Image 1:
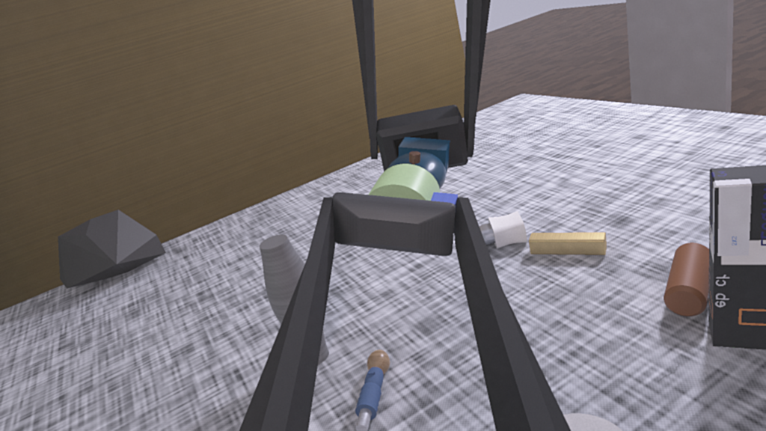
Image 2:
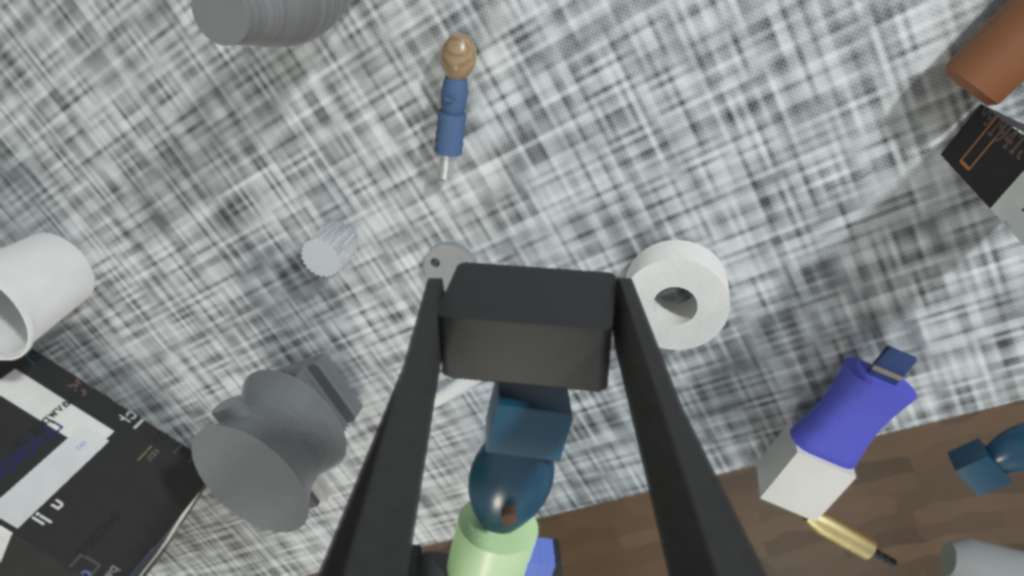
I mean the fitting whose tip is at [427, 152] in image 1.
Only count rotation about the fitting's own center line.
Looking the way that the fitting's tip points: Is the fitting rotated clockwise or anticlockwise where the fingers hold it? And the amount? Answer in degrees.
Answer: 0°
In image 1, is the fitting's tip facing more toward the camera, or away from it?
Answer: Away
